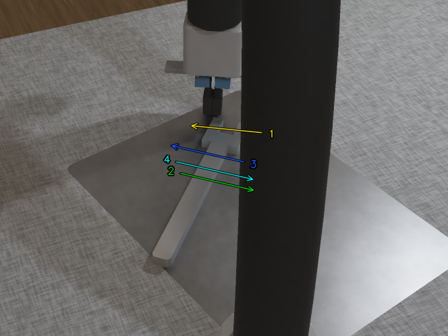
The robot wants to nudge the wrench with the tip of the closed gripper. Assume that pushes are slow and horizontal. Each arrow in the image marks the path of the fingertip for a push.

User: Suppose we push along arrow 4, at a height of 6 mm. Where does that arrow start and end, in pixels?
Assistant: From (175, 161) to (252, 179)

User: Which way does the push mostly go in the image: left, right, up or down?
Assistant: right

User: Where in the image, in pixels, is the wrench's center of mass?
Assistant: (202, 180)

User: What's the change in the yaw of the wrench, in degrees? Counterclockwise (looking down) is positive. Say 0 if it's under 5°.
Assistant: -31
